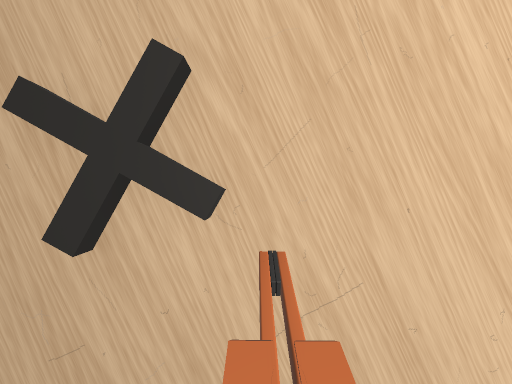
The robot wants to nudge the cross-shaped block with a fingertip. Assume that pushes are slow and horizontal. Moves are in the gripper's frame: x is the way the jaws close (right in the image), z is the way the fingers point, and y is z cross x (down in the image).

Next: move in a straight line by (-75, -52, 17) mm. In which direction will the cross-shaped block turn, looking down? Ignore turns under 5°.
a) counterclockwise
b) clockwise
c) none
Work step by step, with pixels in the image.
The push goes from (271, 256) to (148, 165).
In the image, it goes mostly left.
The center of mass is at (120, 150).
The push's line passes through the center of mass.
Pushing left, through the center of mass, slides it with almost no turn.
Answer: c
